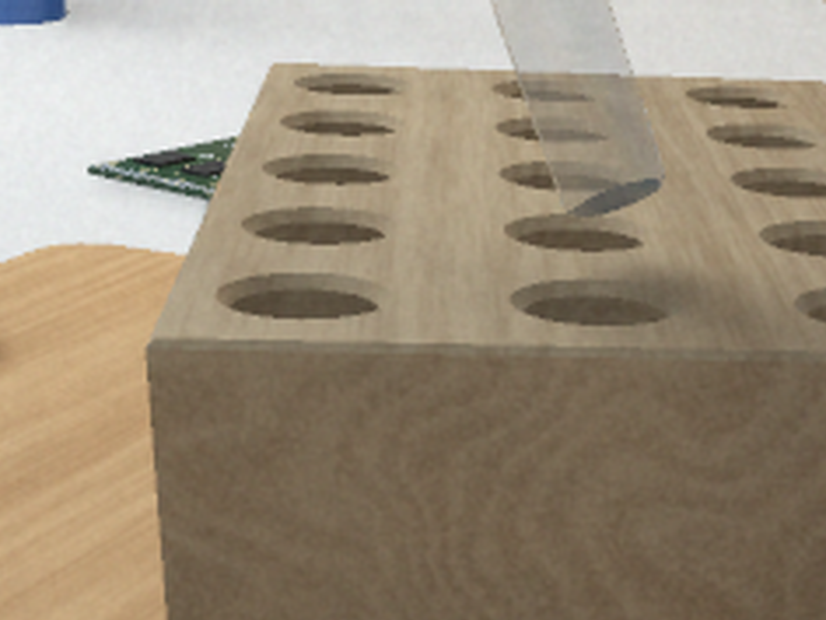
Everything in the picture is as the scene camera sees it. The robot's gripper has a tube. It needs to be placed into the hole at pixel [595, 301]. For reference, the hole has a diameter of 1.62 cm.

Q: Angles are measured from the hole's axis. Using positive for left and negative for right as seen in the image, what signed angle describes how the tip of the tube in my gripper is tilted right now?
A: -21°
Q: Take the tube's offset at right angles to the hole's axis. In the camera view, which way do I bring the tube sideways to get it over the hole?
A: To the left
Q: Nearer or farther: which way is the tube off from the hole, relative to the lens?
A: Farther
